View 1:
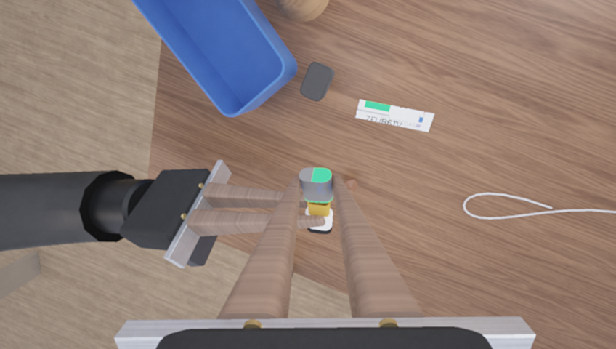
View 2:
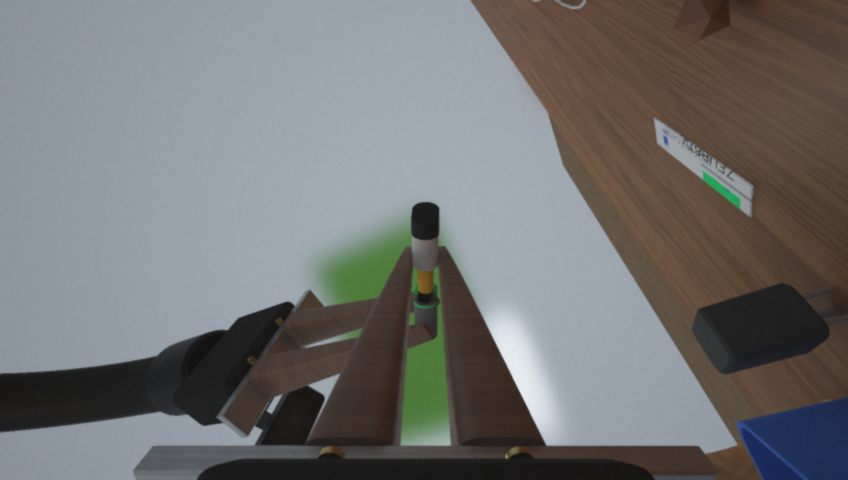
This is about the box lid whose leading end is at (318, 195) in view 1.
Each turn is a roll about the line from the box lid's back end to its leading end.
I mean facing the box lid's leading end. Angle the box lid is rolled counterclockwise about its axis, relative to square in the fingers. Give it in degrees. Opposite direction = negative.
+10

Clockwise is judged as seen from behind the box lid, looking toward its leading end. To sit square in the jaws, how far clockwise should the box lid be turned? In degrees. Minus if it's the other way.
-10

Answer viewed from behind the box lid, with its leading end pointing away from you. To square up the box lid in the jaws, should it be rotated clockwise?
no

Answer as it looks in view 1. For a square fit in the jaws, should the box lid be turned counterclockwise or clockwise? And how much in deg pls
counterclockwise, 10 deg

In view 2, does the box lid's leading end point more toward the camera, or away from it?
toward
